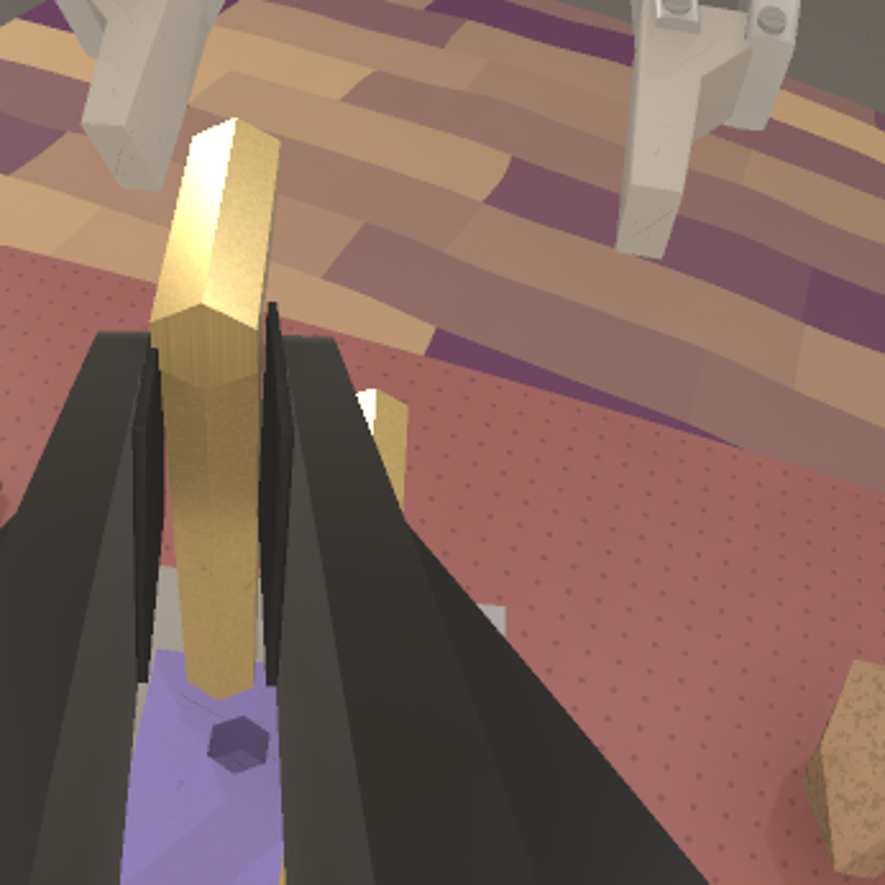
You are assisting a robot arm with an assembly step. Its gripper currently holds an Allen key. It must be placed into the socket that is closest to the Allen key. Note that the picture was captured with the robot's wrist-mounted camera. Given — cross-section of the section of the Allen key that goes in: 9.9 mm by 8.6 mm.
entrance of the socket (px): [238, 744]
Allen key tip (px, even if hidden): [222, 669]
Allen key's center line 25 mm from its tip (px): [218, 563]
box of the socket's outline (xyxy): [207, 716, 269, 772]
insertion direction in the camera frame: [-0.01, 0.69, 0.72]
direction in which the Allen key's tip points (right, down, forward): [0.01, 0.66, 0.75]

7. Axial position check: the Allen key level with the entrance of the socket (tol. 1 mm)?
no
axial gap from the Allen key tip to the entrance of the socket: 27.0 mm
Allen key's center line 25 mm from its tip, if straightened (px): [223, 555]
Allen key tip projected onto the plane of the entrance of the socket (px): [221, 758]

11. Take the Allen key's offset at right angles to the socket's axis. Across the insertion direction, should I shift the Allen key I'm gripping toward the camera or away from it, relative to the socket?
I should shift it away from the camera.

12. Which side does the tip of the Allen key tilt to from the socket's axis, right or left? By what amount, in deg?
1 degree right

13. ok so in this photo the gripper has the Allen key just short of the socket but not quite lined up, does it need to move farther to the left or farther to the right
farther to the right

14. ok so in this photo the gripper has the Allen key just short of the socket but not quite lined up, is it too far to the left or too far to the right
too far to the left

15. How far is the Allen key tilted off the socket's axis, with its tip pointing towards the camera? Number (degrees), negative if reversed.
-3

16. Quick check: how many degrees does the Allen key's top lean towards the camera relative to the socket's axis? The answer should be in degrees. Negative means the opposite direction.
3
